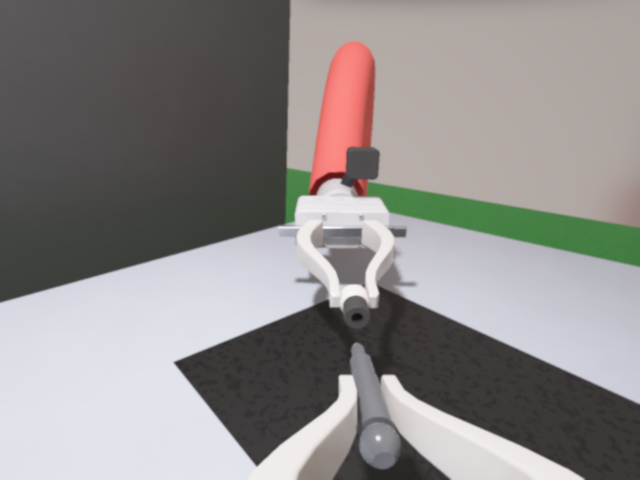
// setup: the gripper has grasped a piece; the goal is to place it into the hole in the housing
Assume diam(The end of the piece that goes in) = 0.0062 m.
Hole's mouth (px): (357, 317)
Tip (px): (356, 346)
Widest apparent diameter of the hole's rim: 12 px
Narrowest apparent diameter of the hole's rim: 10 px
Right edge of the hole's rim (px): (363, 317)
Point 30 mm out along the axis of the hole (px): (363, 353)
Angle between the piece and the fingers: 22°
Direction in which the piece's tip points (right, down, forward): [-0.05, -0.33, 0.94]
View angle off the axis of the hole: 34°
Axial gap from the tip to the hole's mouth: 23.8 mm
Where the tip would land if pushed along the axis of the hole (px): (352, 318)
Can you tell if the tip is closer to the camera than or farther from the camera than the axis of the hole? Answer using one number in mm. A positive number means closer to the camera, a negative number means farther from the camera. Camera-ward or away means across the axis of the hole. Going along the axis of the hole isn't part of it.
-0.1
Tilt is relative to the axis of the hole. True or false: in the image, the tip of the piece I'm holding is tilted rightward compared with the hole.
False
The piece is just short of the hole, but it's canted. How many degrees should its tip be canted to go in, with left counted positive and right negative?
-3°
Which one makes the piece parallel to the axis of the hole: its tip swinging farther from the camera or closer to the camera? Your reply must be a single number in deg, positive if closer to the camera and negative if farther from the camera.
2
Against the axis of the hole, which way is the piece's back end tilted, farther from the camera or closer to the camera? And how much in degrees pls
Closer, 2°
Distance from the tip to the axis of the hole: 2.6 mm
